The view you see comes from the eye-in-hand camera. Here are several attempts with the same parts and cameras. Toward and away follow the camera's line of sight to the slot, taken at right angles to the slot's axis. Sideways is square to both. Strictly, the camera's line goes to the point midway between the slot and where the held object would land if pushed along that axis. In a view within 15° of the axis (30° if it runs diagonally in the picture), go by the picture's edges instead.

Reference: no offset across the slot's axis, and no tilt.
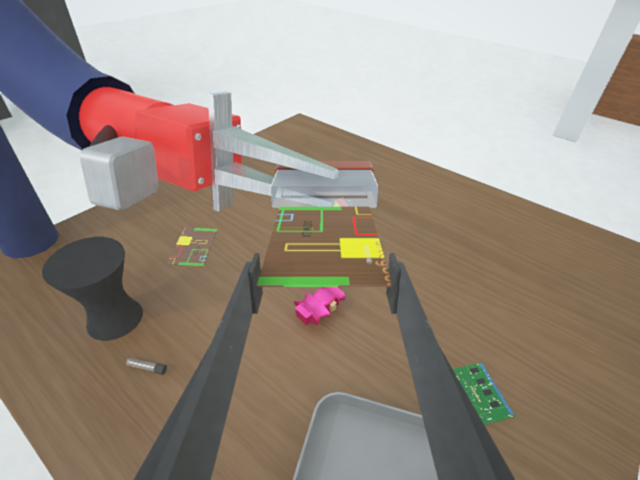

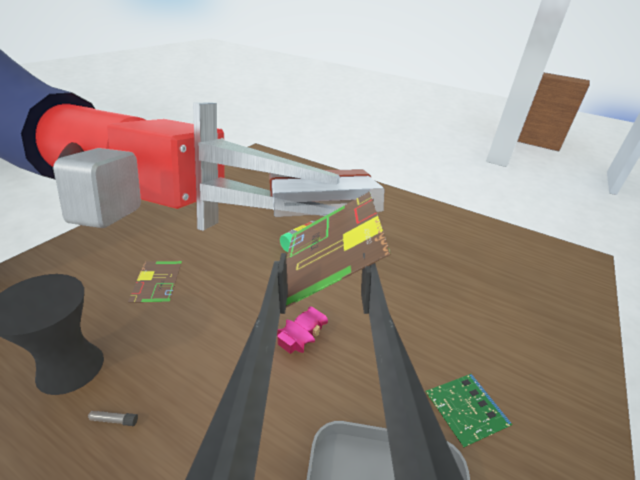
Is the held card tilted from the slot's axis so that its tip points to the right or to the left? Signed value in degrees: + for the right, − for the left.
9

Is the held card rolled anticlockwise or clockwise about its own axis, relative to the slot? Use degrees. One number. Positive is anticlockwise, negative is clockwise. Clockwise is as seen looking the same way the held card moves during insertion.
31
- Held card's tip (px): (330, 213)

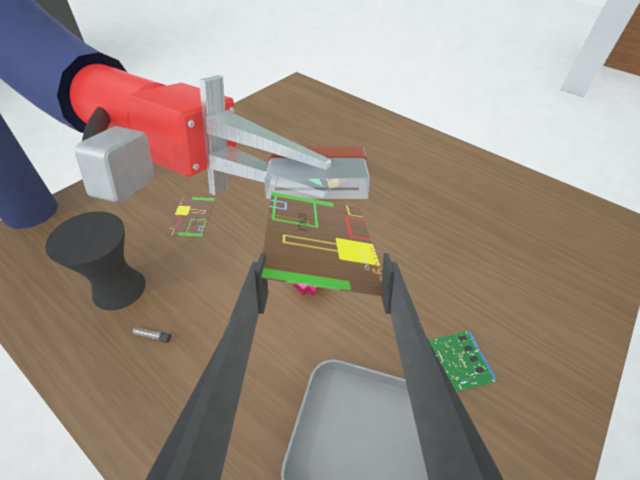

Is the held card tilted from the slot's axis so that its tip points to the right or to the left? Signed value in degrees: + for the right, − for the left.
-4

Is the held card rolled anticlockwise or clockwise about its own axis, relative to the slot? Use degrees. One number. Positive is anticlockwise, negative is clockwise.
-13
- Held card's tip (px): (316, 200)

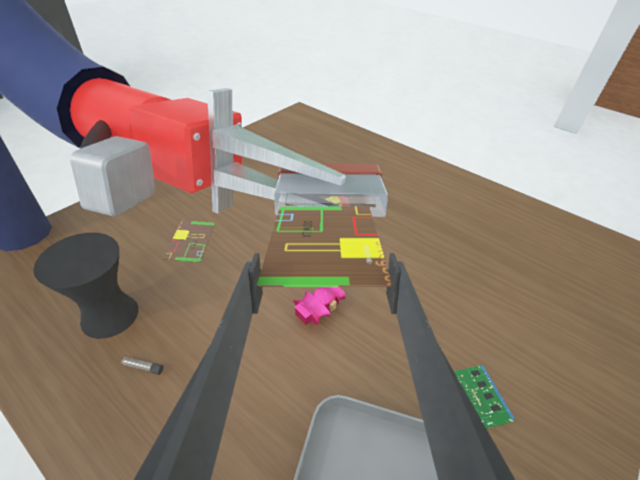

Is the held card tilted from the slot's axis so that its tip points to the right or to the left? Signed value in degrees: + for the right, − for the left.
0

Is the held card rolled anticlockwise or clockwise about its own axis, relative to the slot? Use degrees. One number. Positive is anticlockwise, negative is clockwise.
1
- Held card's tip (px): (324, 207)

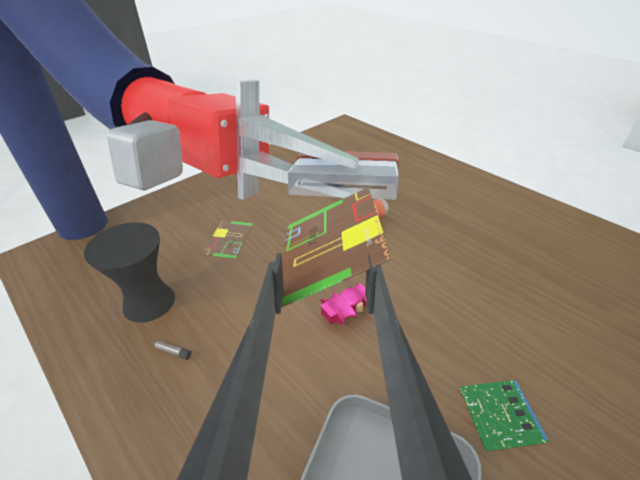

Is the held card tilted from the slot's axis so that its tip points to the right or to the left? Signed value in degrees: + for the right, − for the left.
-8

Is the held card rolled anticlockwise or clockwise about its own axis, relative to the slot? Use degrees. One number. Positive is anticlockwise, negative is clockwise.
28
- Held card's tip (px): (327, 207)

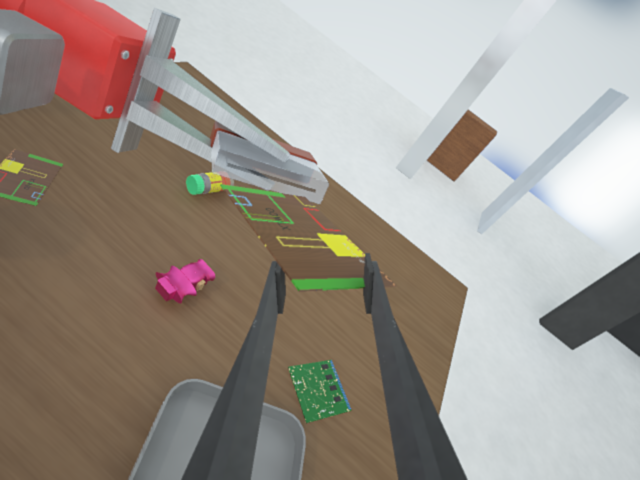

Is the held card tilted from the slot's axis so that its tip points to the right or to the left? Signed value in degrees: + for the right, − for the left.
-14

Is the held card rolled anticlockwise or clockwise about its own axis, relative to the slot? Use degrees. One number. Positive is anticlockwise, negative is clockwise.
1
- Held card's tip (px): (265, 191)

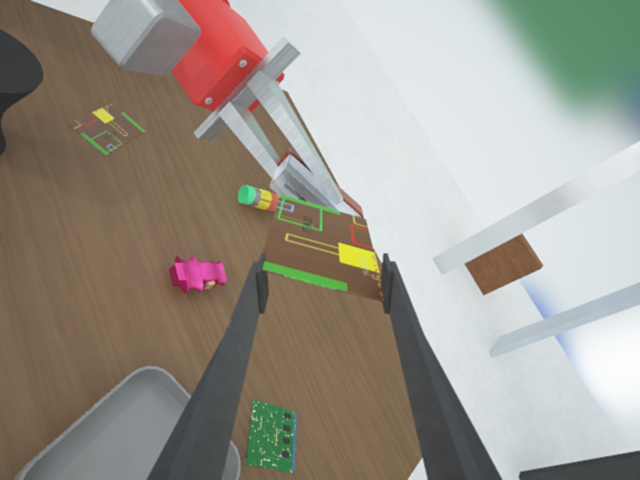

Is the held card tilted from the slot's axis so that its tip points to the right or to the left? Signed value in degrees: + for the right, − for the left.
0

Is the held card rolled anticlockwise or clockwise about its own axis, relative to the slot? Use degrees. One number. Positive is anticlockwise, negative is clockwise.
25
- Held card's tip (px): (323, 207)

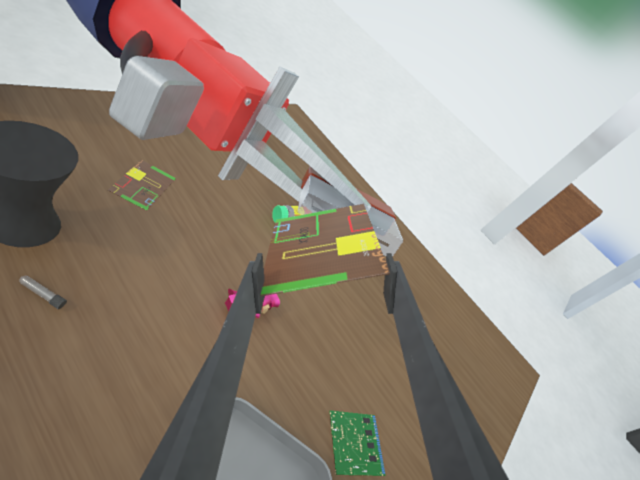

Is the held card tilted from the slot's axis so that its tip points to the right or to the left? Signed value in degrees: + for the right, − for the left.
-2

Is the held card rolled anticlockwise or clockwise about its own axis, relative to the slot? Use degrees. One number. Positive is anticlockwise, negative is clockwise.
39
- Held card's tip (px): (319, 212)
